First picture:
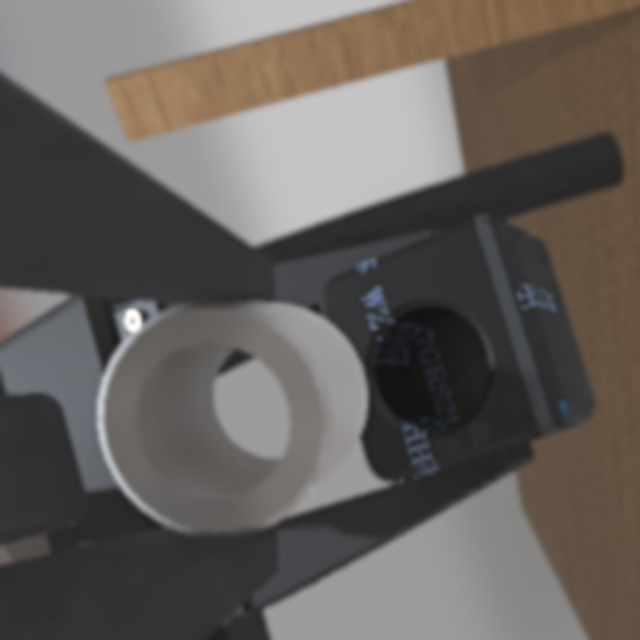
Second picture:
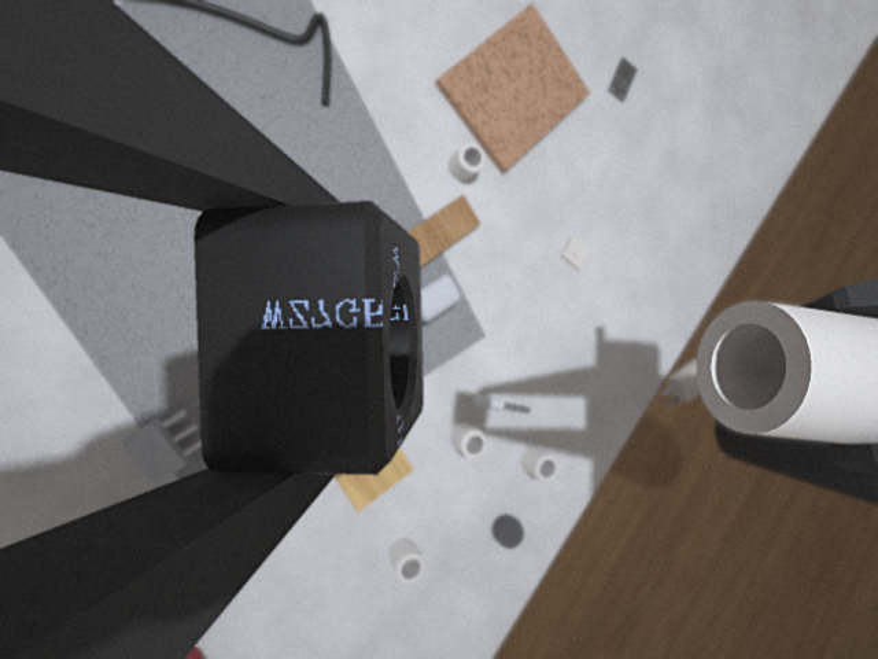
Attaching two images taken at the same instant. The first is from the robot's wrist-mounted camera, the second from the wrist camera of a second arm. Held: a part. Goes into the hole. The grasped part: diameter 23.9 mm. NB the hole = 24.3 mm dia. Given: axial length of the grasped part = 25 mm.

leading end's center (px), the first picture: [274, 397]
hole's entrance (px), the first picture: [427, 368]
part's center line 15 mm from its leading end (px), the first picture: [240, 410]
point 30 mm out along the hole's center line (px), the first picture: [358, 368]
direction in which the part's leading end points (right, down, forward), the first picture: [0.06, -0.12, 0.99]
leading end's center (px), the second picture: [745, 366]
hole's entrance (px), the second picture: [405, 345]
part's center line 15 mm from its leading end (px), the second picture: [815, 374]
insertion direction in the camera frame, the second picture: [-0.99, 0.02, 0.12]
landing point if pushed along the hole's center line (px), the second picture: [408, 368]
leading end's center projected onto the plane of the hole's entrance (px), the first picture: [446, 387]
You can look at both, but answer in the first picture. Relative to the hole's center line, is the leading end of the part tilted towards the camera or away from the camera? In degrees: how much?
18° away
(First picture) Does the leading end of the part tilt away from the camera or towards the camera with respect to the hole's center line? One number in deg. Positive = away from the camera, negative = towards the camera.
+18
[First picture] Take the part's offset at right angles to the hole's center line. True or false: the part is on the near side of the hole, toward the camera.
True
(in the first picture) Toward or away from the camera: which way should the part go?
Away from the camera
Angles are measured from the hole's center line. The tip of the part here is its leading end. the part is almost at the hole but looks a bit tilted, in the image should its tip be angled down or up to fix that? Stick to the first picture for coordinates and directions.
its tip should be angled down.
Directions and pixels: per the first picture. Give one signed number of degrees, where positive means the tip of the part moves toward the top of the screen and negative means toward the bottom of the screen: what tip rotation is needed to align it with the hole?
-4
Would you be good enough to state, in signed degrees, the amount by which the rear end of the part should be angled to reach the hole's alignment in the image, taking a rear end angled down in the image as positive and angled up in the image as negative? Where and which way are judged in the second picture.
-7°
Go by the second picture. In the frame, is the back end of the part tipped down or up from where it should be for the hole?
down
